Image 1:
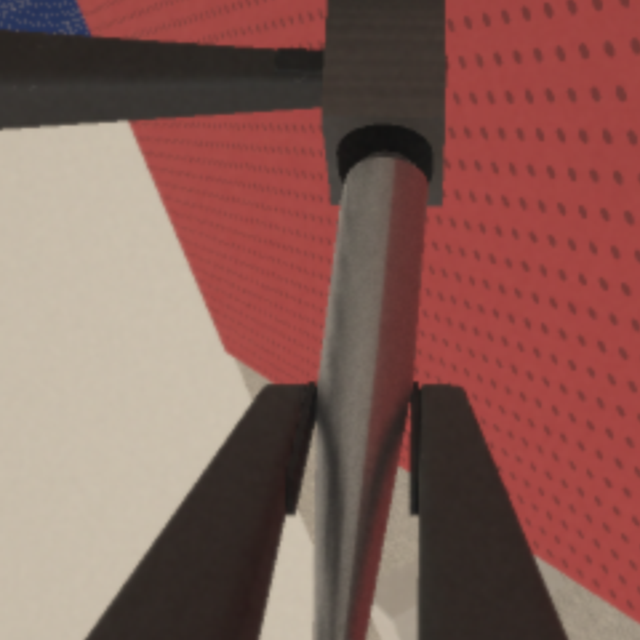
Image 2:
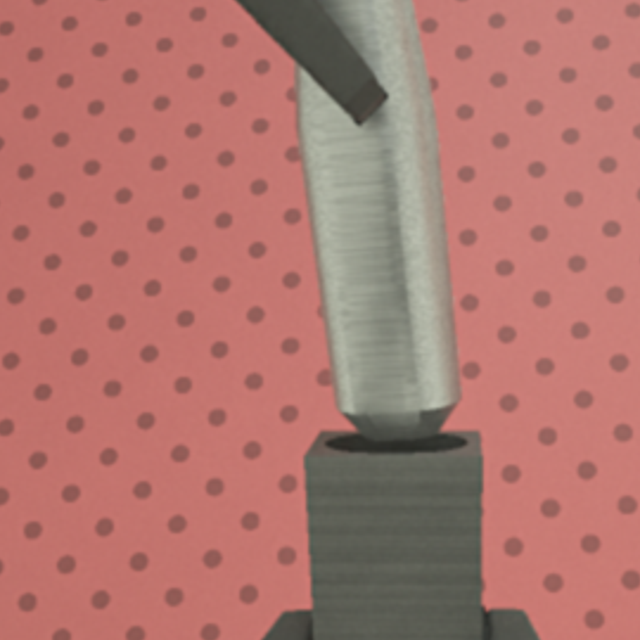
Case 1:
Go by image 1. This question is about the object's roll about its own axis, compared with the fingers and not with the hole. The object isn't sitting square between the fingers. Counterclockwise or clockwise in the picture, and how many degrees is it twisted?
Clockwise, 13°

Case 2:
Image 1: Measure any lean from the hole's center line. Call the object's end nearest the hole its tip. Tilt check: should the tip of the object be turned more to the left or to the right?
left

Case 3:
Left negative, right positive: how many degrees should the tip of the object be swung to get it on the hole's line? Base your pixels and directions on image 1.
-3°

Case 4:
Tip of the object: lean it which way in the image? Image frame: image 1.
Left

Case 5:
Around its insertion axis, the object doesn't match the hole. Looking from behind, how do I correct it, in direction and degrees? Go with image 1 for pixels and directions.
Counter-clockwise by 12°

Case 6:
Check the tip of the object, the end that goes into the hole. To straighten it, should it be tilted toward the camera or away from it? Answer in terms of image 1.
Toward the camera

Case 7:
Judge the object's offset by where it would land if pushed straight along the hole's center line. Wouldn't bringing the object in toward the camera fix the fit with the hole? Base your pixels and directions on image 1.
Yes

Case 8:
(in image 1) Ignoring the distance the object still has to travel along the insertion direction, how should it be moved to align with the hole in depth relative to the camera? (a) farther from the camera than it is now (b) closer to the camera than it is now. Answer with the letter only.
b
